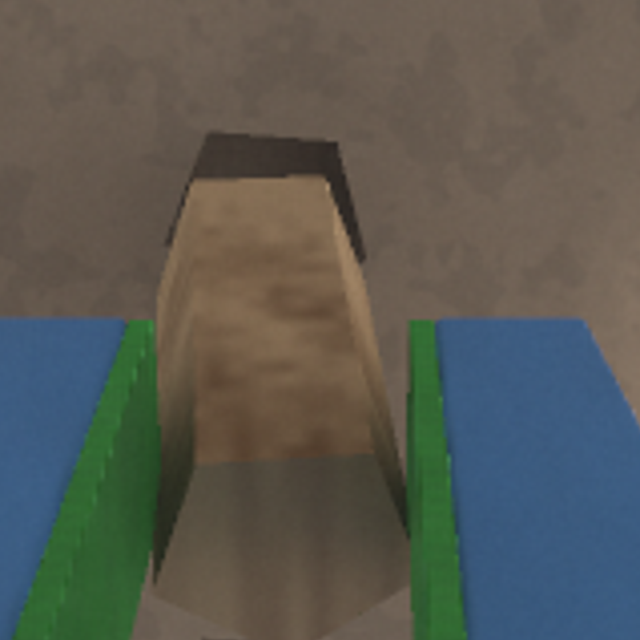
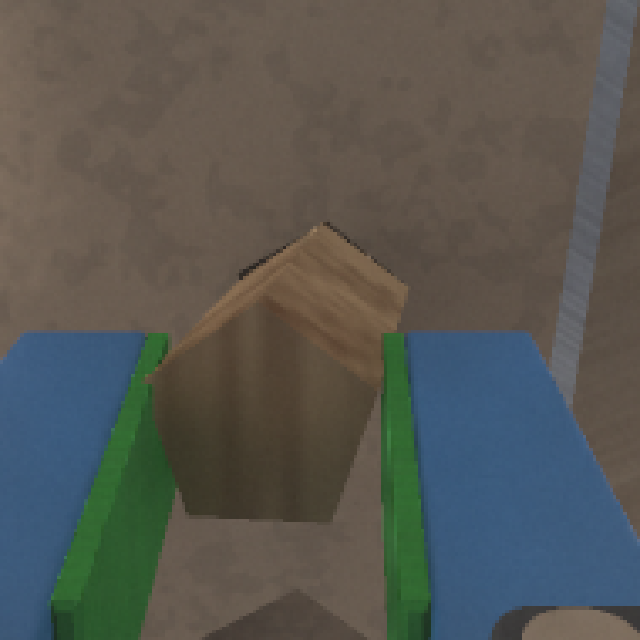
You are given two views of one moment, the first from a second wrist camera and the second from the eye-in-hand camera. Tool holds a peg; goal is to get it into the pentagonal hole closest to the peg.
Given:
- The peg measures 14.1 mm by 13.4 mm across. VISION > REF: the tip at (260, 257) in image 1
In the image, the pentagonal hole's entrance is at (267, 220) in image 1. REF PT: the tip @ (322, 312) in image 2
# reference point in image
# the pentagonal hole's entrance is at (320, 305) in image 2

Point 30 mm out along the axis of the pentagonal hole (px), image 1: (231, 420)
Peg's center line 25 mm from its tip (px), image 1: (282, 497)
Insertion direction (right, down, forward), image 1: [0.00, -0.37, 0.93]
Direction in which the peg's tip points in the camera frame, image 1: [-0.11, -0.51, 0.85]
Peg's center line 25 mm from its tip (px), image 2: (270, 402)
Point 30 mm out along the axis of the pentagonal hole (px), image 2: (311, 486)
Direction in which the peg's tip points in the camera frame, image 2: [0.11, -0.21, 0.97]
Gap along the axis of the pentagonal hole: 4 mm
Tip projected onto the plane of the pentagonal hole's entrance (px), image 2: (323, 293)
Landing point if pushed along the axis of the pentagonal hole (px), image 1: (264, 235)
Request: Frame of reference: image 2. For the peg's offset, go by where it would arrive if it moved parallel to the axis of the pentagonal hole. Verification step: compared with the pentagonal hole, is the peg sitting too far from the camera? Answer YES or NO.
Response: NO
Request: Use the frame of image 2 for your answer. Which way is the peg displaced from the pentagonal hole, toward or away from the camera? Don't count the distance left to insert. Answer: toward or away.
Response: toward
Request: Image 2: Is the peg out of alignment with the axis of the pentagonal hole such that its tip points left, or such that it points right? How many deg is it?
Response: Right, 6.7 degrees
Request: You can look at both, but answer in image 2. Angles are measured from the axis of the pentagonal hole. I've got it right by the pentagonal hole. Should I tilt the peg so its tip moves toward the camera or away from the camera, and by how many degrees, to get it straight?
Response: Tip toward the camera, 9.2°
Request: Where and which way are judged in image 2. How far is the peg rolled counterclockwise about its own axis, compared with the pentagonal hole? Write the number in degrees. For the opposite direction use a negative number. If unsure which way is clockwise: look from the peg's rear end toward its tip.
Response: 4.7
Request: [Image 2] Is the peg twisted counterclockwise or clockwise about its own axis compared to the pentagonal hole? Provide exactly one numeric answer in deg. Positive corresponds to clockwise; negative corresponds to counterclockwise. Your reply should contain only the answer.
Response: -4.7
